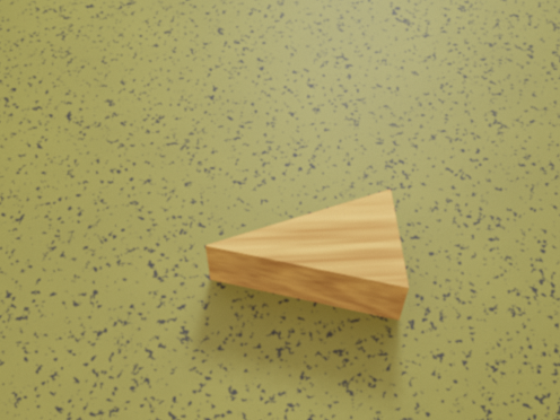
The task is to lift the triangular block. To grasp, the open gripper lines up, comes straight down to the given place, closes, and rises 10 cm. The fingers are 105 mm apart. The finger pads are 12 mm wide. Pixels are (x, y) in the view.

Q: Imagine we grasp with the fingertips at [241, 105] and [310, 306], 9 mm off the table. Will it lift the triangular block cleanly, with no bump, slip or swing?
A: Yes
